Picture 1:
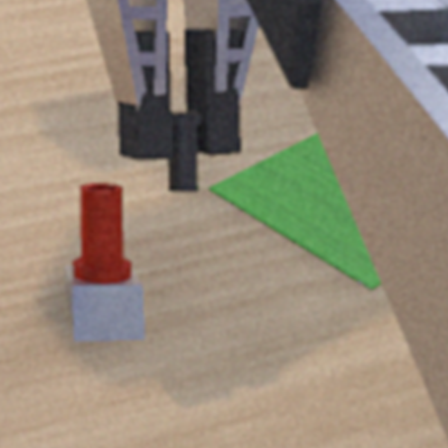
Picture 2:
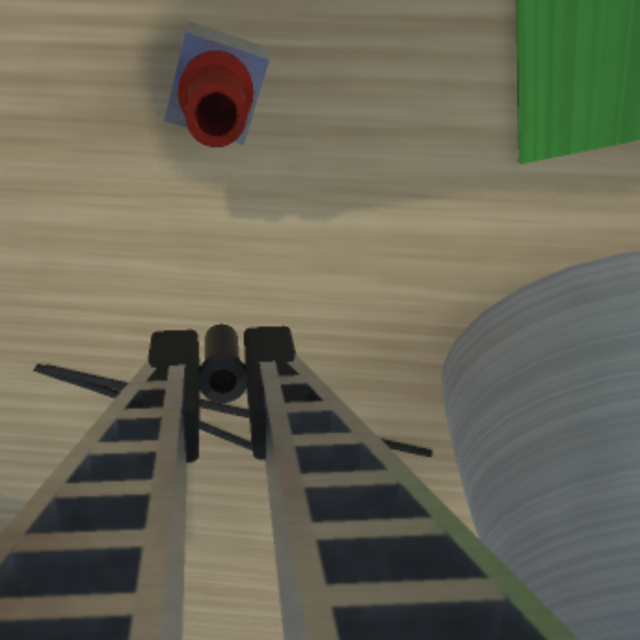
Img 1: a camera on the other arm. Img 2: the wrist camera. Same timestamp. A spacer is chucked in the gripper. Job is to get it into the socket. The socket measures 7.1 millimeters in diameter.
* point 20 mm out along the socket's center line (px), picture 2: (216, 146)
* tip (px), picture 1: (183, 190)
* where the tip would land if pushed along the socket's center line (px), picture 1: (183, 225)
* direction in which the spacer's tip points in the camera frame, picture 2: [-0.02, -0.49, 0.87]
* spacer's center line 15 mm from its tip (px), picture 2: (222, 377)
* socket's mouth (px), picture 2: (216, 115)
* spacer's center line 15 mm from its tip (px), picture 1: (181, 119)
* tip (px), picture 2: (221, 339)

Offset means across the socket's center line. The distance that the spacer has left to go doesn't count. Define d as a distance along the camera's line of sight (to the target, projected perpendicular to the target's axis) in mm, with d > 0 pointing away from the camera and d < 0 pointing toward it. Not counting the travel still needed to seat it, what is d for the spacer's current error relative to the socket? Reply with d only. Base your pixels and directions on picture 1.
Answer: -35.0

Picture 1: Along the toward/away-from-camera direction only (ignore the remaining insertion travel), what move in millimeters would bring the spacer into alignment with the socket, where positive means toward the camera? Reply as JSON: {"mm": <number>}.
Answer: {"mm": -35.0}
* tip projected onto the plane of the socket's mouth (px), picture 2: (220, 320)
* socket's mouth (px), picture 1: (101, 187)

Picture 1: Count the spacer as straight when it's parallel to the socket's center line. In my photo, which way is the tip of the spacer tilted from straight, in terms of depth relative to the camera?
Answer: Toward the camera

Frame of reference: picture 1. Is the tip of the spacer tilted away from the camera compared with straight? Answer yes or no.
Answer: no

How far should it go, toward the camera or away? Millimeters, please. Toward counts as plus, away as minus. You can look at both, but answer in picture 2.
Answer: +39.6 mm

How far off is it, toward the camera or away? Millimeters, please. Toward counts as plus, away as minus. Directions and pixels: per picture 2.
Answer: -39.6 mm
